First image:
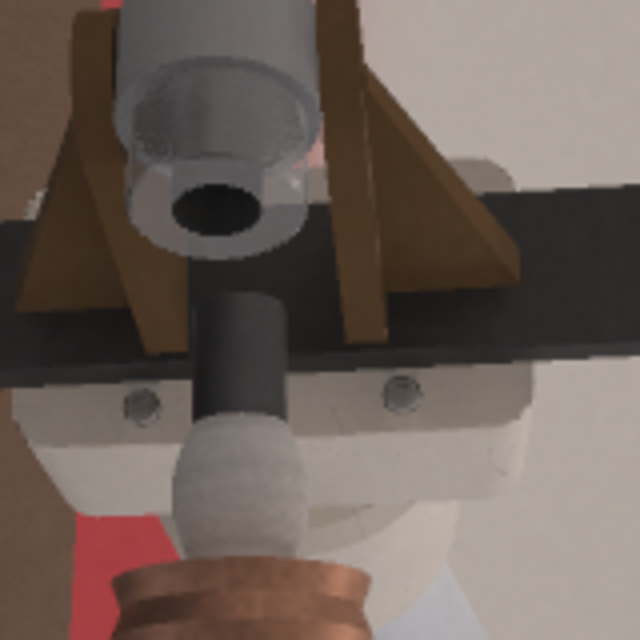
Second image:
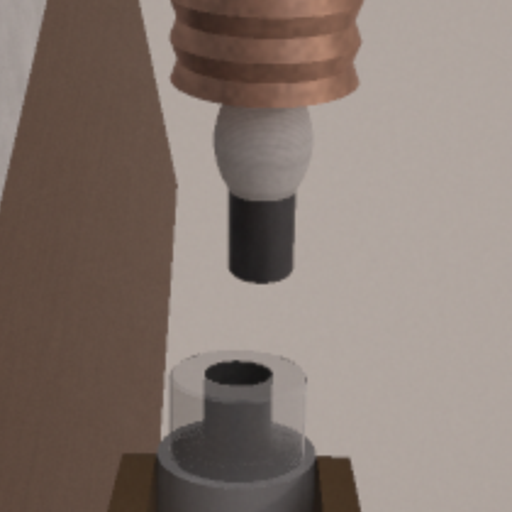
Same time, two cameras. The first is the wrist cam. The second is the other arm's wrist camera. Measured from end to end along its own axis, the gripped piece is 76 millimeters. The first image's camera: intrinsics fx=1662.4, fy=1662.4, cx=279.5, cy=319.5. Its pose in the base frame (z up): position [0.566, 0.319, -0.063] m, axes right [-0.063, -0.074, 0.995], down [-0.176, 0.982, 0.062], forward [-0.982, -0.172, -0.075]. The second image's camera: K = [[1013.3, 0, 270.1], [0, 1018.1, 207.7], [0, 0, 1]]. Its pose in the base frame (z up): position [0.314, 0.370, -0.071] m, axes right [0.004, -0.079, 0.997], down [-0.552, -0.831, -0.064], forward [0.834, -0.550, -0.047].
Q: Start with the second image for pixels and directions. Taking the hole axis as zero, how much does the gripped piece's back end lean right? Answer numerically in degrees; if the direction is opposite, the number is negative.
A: 0
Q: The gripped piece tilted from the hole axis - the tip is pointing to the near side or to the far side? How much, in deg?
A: 12° to the far side
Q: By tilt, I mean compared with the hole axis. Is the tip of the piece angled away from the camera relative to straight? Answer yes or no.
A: yes
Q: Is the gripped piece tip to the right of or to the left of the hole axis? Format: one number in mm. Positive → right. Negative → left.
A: 2.5
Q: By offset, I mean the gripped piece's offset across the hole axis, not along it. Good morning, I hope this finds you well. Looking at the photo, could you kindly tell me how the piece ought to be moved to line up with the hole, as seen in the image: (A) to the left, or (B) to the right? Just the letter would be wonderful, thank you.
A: A
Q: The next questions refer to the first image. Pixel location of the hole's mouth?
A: (216, 210)
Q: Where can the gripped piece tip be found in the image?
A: (239, 307)
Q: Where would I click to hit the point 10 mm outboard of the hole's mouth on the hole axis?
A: (215, 298)
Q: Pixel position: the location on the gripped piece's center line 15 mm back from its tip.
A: (240, 467)
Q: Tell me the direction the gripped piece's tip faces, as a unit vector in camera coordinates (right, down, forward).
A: [-0.02, -0.94, 0.34]
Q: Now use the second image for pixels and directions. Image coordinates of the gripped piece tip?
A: (260, 269)
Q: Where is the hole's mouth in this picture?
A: (238, 372)
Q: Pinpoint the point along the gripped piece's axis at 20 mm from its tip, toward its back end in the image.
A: (263, 120)
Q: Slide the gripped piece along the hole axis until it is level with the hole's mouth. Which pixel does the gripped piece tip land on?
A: (257, 365)
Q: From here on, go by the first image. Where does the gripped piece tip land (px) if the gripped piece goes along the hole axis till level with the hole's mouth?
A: (239, 191)
